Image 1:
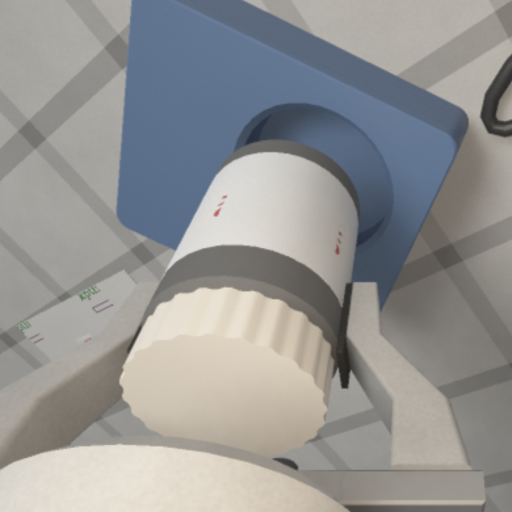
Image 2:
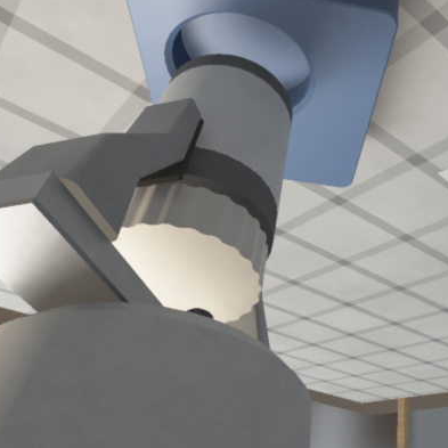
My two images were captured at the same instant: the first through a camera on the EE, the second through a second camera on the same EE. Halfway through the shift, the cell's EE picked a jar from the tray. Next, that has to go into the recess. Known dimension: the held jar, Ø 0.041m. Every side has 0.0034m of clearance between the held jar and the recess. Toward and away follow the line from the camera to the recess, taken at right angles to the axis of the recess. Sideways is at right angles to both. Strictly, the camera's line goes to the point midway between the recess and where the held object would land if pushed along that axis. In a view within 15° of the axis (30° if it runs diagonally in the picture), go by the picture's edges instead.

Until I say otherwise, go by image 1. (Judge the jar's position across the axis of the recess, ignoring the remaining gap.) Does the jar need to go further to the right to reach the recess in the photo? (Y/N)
Y
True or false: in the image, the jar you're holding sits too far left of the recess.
True
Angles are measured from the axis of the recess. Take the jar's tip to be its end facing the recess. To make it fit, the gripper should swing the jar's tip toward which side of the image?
Right
